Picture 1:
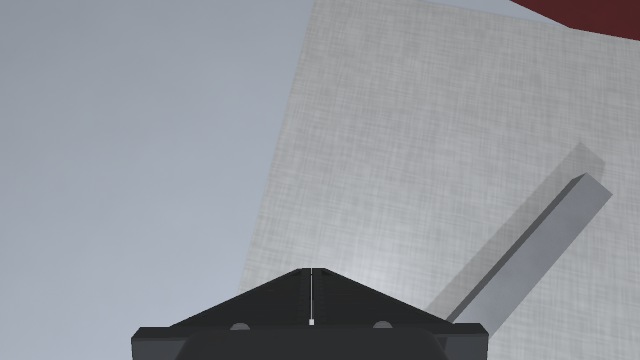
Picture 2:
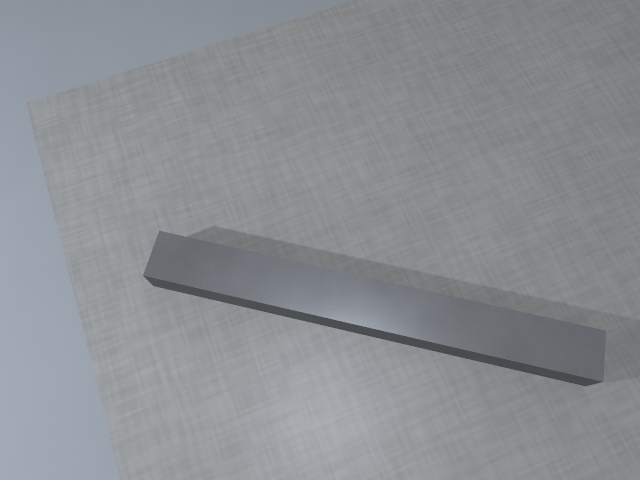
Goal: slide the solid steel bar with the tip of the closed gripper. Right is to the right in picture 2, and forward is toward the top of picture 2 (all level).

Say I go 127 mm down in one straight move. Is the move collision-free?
Yes
